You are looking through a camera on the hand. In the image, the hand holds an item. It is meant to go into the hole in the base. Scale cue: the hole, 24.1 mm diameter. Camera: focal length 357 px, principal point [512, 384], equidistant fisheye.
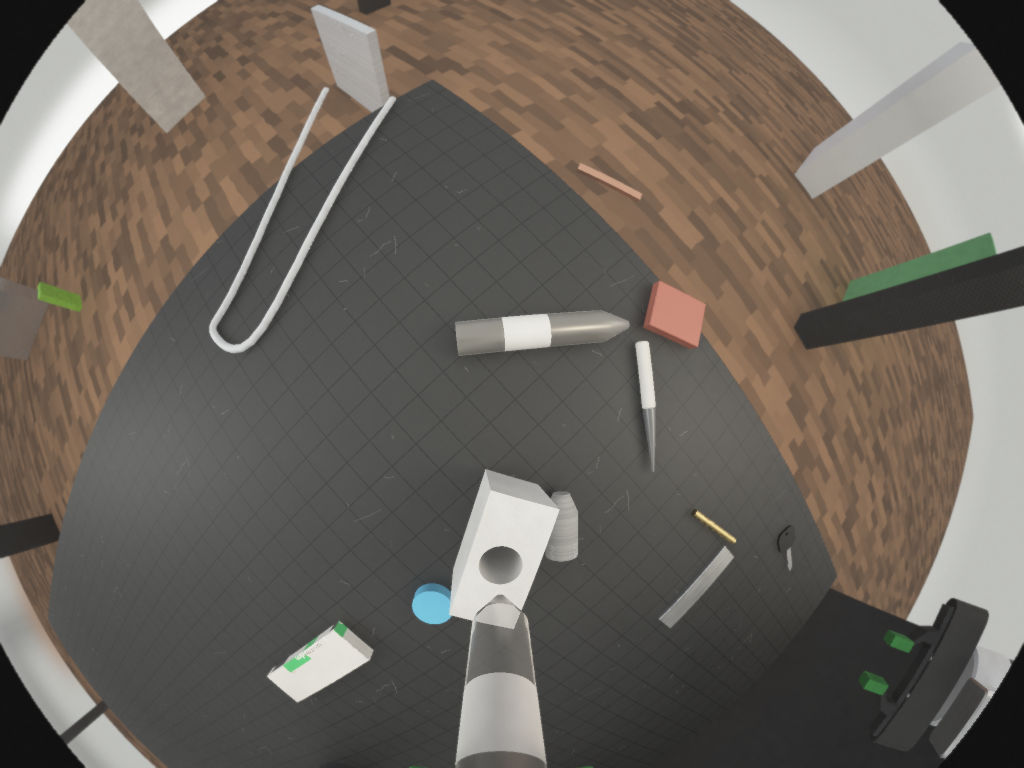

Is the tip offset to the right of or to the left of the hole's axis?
Left
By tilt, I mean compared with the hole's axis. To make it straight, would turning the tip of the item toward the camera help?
No
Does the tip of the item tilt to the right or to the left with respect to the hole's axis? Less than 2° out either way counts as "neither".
Right
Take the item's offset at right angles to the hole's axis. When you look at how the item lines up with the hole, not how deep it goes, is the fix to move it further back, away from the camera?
No
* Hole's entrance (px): [500, 565]
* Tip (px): [500, 599]
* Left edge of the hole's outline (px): [479, 569]
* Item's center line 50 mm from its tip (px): [500, 672]
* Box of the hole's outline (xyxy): [478, 546, 522, 584]
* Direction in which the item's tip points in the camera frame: [-0.03, 0.02, 1.00]
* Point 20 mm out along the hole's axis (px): [504, 582]
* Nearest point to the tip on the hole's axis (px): [506, 595]
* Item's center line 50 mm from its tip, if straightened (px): [512, 667]
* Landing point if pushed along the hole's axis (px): [495, 569]
